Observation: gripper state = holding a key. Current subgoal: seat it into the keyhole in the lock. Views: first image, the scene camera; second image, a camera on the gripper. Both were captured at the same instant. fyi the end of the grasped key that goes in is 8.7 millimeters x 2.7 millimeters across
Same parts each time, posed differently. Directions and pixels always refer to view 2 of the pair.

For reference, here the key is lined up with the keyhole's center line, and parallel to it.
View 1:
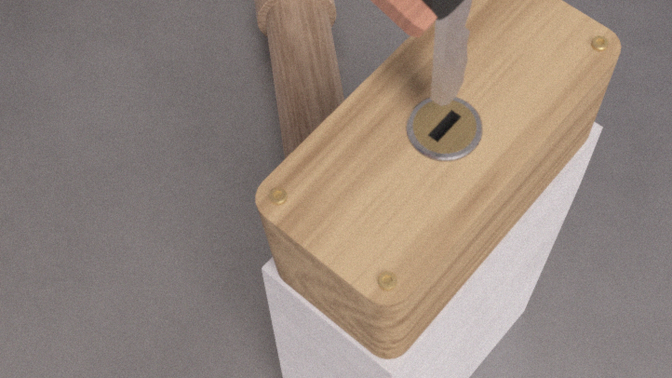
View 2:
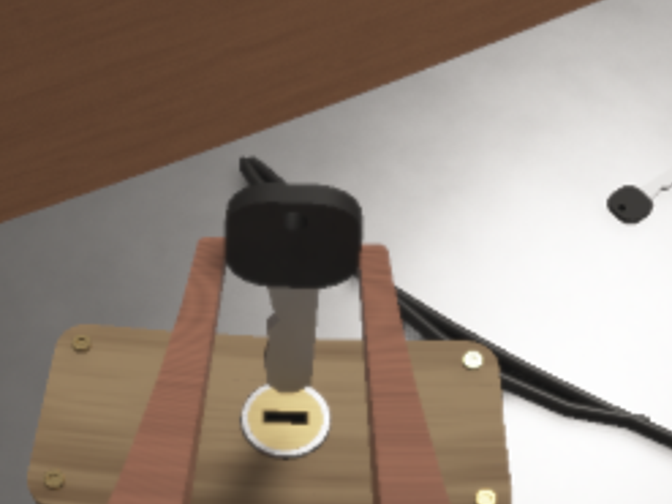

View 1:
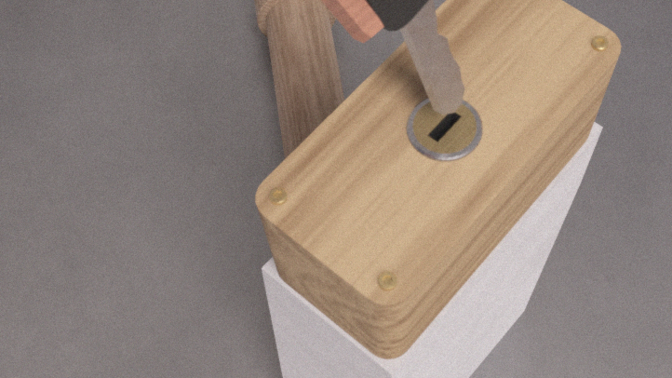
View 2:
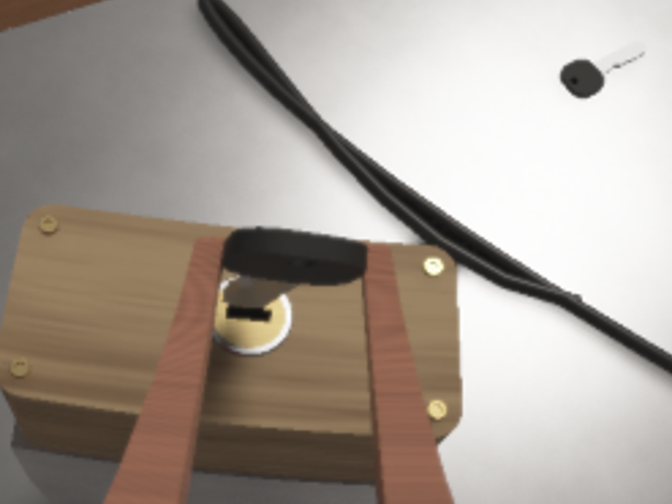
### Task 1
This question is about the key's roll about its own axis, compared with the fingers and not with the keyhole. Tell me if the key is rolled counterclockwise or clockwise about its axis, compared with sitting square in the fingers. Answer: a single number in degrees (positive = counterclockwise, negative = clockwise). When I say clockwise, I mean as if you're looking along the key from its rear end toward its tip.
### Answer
-3
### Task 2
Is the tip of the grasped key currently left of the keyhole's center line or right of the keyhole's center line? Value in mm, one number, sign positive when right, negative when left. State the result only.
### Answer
-2.3
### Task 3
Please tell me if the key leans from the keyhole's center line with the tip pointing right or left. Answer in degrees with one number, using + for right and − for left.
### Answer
-9
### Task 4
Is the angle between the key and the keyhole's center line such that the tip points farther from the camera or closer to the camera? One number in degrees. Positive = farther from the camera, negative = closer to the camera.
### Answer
14
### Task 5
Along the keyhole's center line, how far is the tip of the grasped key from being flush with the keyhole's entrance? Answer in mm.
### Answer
5.9 mm
